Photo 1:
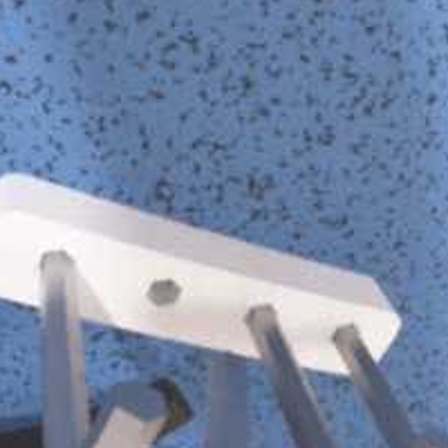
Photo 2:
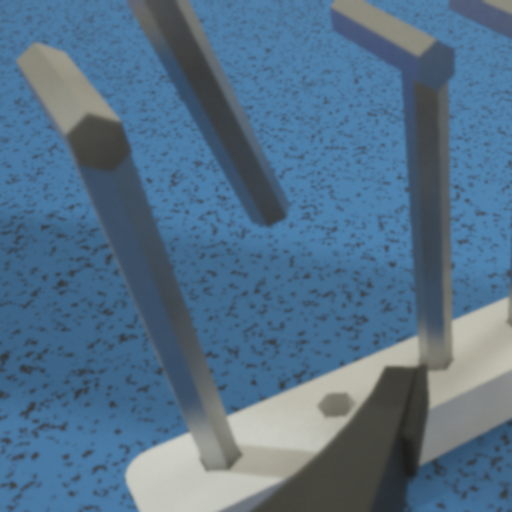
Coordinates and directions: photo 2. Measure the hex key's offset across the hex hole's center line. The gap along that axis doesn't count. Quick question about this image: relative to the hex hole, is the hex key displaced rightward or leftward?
It's displaced leftward.

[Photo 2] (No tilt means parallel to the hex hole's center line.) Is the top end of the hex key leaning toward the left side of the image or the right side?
Left side

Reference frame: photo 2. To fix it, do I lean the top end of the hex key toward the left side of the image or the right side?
Right side

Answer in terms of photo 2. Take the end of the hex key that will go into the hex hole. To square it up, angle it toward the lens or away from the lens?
Toward the lens

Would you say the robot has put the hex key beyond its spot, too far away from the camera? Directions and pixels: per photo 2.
Yes

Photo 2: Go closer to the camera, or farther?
Closer.

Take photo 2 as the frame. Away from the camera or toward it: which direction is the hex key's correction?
Toward the camera.
